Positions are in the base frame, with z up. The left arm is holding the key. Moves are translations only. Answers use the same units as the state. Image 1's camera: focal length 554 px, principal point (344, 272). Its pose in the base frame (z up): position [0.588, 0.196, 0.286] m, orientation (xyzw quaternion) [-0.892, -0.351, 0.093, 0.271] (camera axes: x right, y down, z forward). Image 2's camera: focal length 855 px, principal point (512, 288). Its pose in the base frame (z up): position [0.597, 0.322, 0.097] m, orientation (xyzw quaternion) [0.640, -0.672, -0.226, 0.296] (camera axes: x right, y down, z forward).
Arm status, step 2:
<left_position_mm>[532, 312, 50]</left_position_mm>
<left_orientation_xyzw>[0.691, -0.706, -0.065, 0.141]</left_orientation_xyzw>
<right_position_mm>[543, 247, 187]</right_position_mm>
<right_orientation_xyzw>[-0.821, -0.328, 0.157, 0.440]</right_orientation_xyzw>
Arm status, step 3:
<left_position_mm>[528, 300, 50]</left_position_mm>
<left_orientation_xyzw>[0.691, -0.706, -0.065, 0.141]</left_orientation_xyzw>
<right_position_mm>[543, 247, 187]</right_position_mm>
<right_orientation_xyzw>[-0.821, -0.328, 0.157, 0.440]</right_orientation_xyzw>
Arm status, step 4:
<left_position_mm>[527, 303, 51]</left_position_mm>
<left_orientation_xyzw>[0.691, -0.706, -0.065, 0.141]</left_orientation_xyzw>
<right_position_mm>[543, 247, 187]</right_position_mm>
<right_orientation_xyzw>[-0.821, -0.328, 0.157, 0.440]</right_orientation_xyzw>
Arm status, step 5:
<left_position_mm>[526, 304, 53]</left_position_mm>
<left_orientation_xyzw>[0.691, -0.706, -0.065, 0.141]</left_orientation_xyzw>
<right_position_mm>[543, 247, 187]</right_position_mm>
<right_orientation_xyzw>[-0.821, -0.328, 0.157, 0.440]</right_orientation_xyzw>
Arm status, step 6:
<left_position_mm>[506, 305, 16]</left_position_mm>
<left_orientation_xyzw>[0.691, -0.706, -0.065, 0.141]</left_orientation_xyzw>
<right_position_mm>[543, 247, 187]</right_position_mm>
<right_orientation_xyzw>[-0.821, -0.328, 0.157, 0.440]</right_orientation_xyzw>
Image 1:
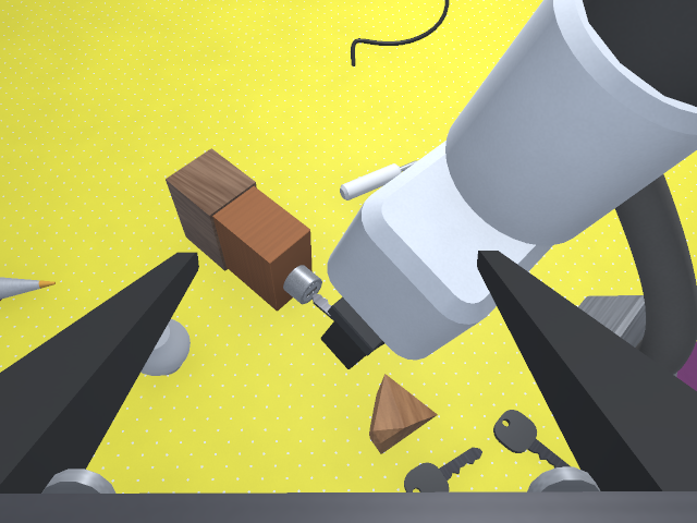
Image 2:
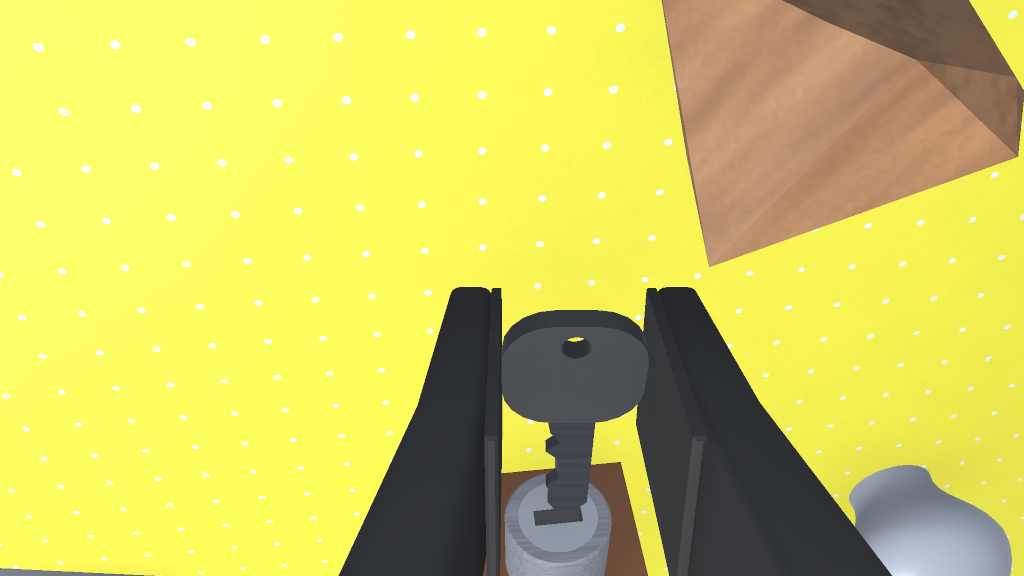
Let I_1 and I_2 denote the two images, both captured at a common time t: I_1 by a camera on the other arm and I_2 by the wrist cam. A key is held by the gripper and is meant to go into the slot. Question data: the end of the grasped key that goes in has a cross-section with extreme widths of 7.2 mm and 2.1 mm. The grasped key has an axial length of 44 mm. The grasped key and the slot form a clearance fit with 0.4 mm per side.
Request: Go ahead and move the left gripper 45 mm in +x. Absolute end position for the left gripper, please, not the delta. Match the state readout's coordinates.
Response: [551, 305, 16]
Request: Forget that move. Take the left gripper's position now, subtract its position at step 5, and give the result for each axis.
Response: [-20, 1, -37]
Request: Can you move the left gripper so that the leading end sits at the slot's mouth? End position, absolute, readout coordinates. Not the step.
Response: [503, 306, 16]
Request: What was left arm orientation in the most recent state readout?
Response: [0.691, -0.706, -0.065, 0.141]
